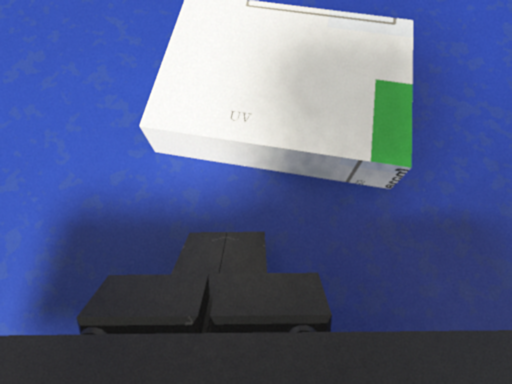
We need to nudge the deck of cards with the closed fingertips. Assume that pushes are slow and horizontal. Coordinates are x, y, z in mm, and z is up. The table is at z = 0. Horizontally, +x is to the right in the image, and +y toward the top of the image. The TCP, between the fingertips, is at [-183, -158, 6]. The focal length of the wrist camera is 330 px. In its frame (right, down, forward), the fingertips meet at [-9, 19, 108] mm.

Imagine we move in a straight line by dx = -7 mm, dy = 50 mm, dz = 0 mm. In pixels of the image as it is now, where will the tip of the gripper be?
[214, 120]

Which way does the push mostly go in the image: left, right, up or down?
up

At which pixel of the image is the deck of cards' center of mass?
[284, 86]

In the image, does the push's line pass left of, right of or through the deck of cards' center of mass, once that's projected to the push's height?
Left of it

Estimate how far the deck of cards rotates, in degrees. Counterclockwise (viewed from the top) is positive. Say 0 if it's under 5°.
-17

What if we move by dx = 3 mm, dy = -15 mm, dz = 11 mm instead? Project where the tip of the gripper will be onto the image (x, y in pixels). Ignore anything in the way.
[234, 295]
